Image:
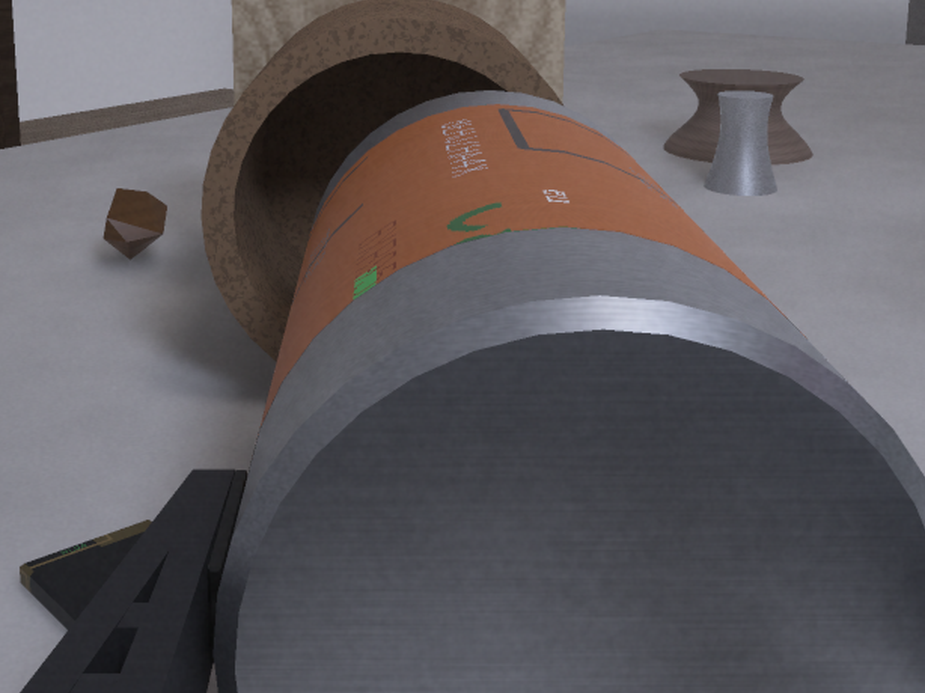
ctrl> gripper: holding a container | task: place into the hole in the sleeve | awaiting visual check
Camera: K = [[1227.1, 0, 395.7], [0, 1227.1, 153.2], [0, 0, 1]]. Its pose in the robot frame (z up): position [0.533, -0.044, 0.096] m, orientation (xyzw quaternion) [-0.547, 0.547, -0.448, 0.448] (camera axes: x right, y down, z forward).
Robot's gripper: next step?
Shift the container 15 mm to the left and 2 mm toward the top of the picture. Then guide it straight in.

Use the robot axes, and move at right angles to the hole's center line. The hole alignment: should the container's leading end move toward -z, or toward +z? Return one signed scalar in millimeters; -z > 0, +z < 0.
-2

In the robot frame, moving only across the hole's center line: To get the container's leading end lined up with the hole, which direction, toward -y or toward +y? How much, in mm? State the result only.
+y, 15 mm

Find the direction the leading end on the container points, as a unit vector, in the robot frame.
[1.00, 0.00, 0.00]

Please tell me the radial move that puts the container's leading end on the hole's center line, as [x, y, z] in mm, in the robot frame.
[0.0, 14.8, 2.4]
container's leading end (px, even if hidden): x=486, y=265
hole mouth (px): x=399, y=217
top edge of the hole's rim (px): x=399, y=52
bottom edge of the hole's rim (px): x=399, y=373
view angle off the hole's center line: 14°
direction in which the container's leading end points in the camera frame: [0.00, -0.19, 0.98]
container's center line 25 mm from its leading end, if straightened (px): x=498, y=313
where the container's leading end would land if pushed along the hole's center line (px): x=477, y=229
